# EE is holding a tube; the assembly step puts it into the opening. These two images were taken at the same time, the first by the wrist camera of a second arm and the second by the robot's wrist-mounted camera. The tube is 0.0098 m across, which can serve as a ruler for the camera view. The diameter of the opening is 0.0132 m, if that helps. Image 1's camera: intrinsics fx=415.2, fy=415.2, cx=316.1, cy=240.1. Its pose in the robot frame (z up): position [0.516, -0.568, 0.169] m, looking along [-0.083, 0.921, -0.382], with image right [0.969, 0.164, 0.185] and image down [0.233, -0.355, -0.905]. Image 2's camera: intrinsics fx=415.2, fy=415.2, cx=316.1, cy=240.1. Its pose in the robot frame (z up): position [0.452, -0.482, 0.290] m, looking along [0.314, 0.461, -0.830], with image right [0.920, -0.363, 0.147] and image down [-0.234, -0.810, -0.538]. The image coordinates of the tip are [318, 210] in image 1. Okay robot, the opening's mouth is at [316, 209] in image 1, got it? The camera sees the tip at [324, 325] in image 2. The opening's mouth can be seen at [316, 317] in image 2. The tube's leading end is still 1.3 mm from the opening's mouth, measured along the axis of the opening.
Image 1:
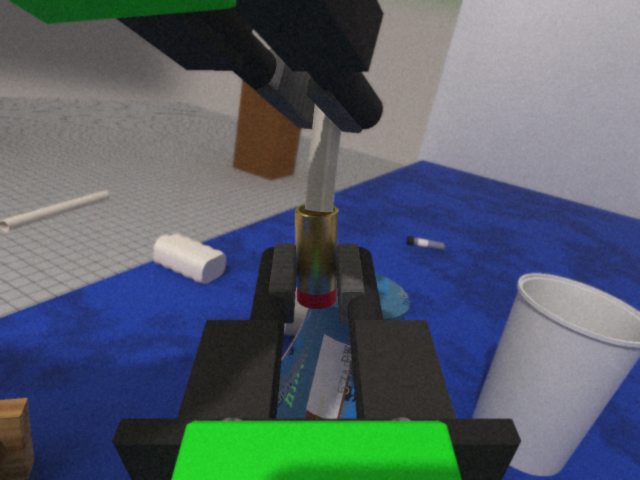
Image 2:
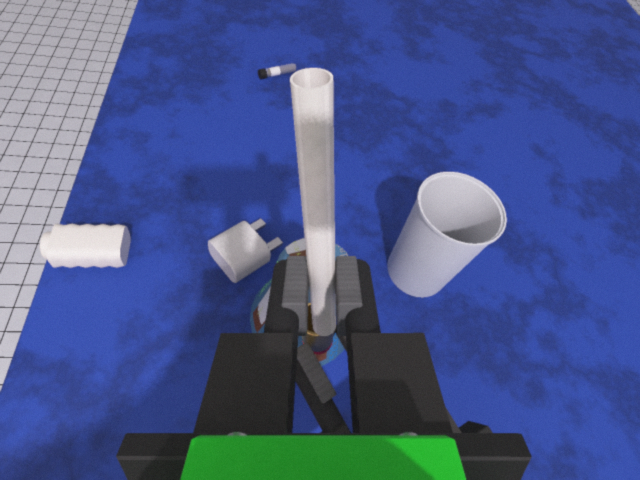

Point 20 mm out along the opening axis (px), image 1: [316, 153]
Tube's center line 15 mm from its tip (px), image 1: [323, 166]
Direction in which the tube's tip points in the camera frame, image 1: [-0.10, 0.98, 0.17]
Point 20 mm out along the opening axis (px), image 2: [316, 302]
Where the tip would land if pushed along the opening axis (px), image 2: [324, 326]
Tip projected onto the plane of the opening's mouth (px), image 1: [318, 213]
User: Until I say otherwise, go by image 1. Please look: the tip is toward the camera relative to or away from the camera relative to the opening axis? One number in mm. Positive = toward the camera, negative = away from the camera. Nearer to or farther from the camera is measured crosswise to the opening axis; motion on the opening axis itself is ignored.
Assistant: 5.0
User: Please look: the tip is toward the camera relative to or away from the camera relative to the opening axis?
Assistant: Toward
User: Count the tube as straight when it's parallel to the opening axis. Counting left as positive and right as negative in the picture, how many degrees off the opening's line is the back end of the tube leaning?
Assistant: -5.6°
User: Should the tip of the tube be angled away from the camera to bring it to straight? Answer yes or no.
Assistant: yes
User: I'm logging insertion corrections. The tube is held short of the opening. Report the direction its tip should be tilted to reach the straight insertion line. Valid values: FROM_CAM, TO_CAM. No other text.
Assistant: FROM_CAM
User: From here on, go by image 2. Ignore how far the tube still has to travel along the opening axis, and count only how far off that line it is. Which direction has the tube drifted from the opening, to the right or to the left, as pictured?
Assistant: It has drifted to the right.
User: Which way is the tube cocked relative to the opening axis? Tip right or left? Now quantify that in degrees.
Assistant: Right, 1.4°
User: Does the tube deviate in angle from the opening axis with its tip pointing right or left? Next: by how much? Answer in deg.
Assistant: Right, 1.4°
